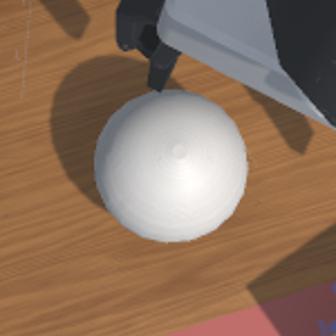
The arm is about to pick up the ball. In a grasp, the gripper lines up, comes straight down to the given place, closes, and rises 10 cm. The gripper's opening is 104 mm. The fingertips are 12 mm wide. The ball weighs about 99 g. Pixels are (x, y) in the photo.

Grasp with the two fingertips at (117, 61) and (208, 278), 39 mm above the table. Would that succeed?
Yes
